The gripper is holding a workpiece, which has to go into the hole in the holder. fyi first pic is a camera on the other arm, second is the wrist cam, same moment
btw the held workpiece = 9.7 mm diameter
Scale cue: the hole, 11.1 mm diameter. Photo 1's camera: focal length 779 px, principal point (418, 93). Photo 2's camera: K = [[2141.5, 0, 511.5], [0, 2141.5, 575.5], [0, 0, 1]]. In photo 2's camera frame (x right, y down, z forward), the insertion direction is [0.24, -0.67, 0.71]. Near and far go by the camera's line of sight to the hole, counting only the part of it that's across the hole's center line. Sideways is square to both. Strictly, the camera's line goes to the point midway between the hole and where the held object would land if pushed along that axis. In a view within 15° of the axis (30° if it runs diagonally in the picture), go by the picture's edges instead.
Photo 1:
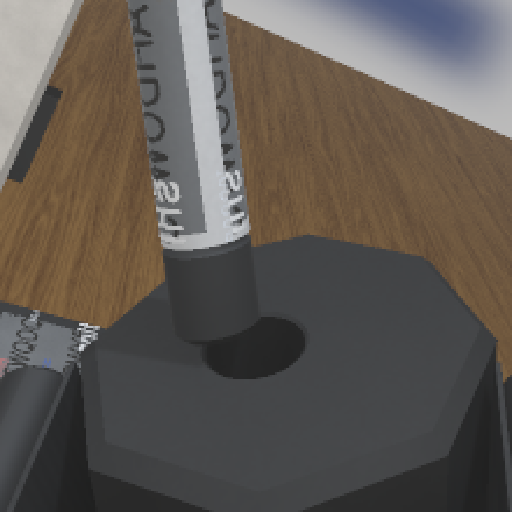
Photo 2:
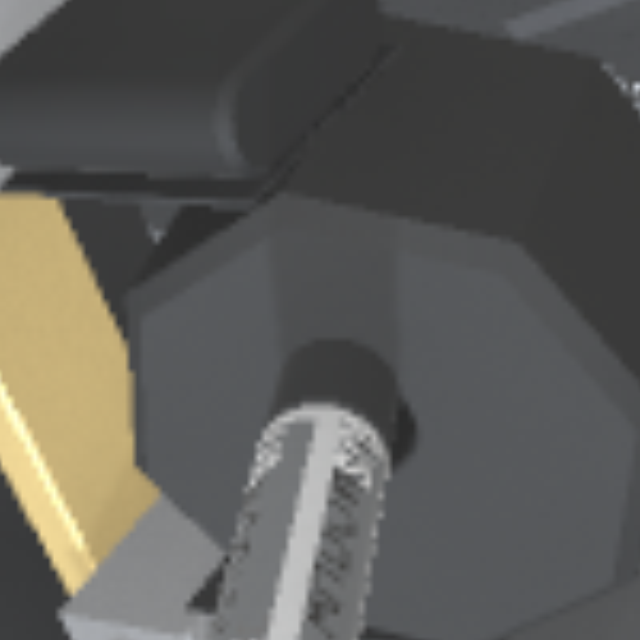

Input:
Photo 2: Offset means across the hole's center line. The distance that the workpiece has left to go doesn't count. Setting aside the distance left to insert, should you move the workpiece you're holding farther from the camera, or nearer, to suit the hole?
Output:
Farther
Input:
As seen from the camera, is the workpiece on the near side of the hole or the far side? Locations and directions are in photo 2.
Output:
near
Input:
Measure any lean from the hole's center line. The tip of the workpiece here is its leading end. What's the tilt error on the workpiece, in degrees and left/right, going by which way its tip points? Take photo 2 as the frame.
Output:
7° left
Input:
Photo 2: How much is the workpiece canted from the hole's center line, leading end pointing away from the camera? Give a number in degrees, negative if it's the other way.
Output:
12
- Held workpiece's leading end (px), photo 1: (218, 330)
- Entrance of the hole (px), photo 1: (255, 343)
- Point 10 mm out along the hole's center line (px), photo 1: (248, 266)
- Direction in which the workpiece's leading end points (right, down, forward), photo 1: [0.09, 0.99, 0.13]
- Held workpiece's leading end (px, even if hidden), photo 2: (339, 385)
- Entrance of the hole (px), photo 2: (347, 422)
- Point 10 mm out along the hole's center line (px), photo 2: (310, 501)
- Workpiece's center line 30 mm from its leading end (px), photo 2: (290, 610)
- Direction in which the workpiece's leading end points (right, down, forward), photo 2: [0.04, -0.58, 0.81]
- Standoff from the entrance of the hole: 1.0 mm
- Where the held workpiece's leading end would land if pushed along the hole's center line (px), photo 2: (343, 377)
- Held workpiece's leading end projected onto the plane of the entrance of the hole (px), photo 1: (219, 337)
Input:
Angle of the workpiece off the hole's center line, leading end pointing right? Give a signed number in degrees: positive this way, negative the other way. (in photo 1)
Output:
1
